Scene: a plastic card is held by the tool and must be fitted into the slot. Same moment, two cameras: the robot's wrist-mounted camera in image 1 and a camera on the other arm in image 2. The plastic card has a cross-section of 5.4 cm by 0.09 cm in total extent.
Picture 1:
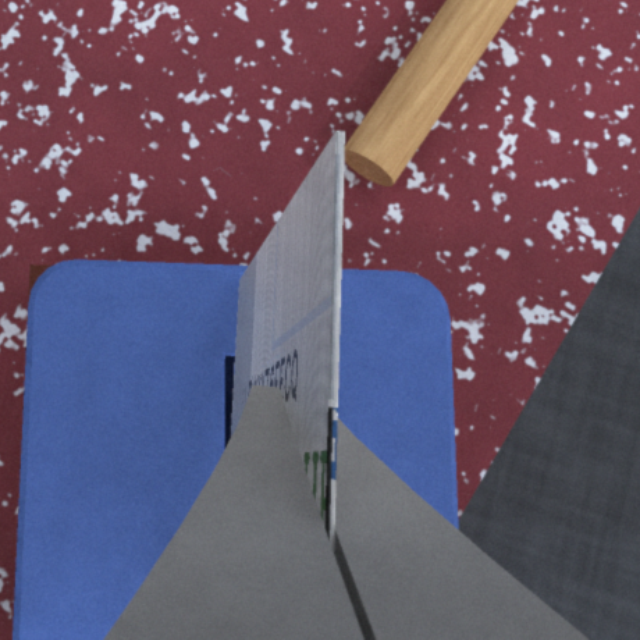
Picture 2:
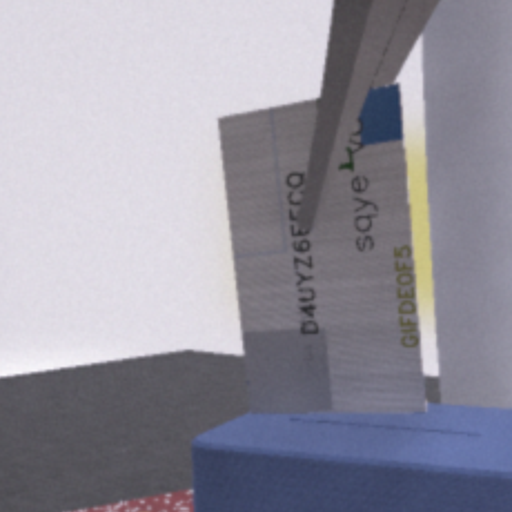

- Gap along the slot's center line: 2.7 mm
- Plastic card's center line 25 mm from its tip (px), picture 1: (251, 431)
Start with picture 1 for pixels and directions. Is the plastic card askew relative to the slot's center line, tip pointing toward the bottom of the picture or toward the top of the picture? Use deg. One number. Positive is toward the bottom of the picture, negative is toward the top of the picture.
5
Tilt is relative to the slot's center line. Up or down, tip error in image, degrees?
Down 5°
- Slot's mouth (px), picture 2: (380, 426)
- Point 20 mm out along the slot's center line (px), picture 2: (381, 355)
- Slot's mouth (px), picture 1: (228, 519)
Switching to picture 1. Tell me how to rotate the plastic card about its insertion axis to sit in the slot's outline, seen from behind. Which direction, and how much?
Counterclockwise, 4 degrees
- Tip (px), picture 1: (233, 436)
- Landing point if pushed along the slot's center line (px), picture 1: (231, 435)
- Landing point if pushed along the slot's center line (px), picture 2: (333, 422)
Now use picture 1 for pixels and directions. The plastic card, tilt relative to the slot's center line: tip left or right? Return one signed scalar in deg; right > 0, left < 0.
1
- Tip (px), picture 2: (334, 413)
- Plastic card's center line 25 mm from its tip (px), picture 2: (325, 325)
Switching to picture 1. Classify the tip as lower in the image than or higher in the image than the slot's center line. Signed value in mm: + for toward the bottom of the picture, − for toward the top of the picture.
-13.7
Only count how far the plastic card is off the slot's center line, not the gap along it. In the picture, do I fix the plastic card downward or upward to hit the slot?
Fix it downward in the picture.
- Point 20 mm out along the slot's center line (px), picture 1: (246, 538)
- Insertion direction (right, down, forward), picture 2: [0.01, 0.99, 0.16]
